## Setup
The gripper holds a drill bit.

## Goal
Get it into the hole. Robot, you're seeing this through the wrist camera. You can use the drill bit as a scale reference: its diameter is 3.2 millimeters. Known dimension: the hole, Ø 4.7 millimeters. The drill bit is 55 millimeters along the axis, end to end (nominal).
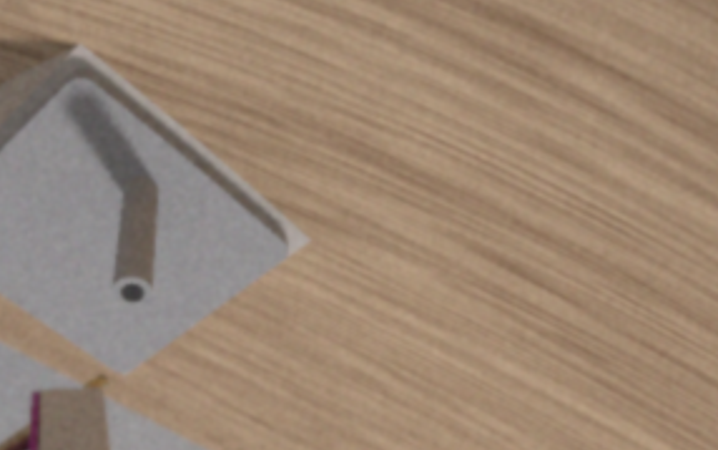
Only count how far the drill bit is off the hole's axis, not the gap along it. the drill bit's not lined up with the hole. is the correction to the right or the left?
to the right

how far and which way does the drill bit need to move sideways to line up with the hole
3.5 mm right

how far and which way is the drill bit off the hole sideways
3.5 mm left

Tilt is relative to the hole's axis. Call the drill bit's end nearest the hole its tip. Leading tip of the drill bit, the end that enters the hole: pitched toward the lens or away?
Away

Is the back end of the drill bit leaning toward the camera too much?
Yes

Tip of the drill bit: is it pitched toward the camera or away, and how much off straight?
Away, 32°

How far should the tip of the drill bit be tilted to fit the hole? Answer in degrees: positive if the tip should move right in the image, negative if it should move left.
-14°

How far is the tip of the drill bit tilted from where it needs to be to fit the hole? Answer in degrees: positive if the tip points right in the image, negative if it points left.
+14°
